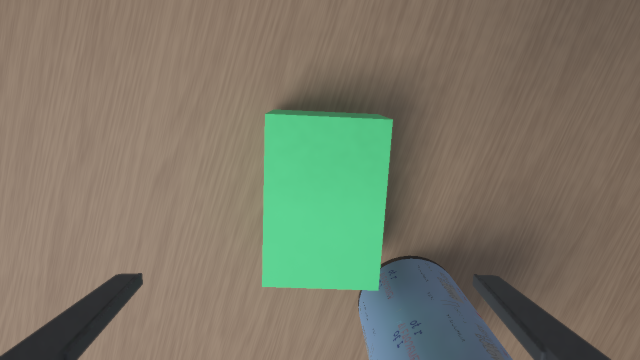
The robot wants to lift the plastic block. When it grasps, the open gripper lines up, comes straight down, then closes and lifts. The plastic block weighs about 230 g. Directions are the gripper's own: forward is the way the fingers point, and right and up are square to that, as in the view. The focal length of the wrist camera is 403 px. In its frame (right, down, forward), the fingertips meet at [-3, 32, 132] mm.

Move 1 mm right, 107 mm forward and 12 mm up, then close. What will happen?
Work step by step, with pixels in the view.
Open fingertips: [218, 173] and [404, 175]
Their height above the table: 14 mm
Way in: clear.
The fingers overlap it by 31 mm from their tips.
Width at the pads: 62 mm
Once gripped, the pads press on it head-on.
Weight: about 230 g
Center of mass: [323, 195], 10 mm horizontally from the middle of where it's gripped
The pads can hold that.
Answer: It's held firmly, and lifts cleanly.

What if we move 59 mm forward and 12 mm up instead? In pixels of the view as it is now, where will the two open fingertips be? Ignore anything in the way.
[193, 196] and [425, 198]

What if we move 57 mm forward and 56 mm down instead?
[199, 330] and [417, 330]

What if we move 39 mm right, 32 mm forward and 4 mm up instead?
[272, 232] and [537, 234]

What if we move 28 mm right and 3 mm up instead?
[228, 268] and [556, 270]
